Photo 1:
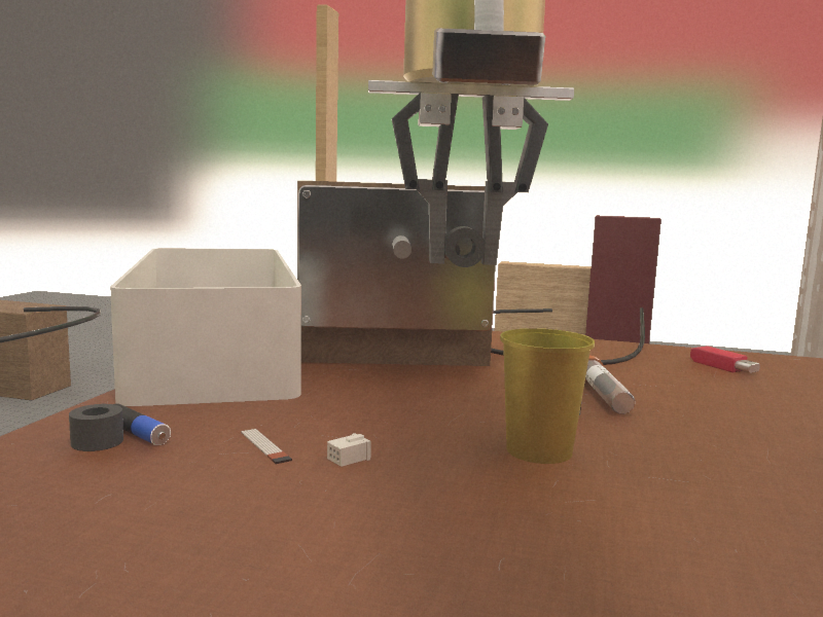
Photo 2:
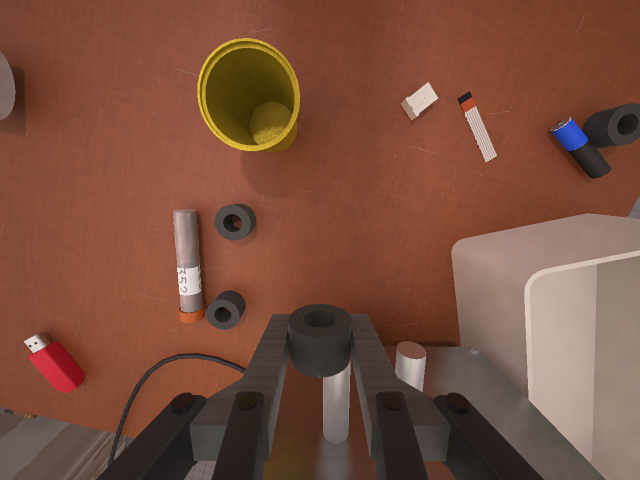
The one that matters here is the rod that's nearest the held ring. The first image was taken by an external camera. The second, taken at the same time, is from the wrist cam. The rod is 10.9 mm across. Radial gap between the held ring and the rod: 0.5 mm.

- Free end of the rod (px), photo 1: [451, 250]
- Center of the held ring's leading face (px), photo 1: [462, 245]
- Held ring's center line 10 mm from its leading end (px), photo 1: [464, 246]
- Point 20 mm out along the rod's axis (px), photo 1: [454, 254]
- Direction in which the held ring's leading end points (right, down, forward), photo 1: [-0.04, -0.18, 0.98]
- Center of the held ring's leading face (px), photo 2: [320, 355]
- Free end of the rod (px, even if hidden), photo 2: [337, 349]
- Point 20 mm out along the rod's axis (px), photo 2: [337, 303]
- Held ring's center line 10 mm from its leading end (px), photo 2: [320, 331]
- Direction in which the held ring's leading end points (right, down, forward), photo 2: [0.00, 0.98, 0.22]
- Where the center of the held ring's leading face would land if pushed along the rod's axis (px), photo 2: [320, 355]
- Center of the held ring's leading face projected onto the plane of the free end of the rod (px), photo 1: [462, 245]

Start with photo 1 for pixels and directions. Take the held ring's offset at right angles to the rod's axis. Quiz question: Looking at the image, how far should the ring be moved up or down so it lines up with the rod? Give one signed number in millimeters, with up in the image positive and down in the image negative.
-3 mm

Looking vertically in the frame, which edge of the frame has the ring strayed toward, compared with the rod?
The top edge
